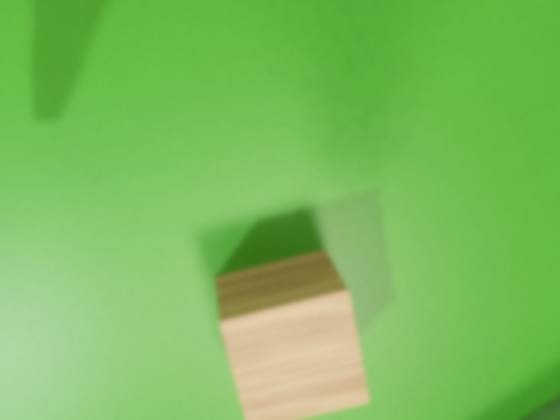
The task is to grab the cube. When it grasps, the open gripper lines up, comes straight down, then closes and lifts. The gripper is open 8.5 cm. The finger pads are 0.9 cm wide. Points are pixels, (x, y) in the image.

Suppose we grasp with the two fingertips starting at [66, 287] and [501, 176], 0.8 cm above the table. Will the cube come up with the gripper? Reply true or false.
false
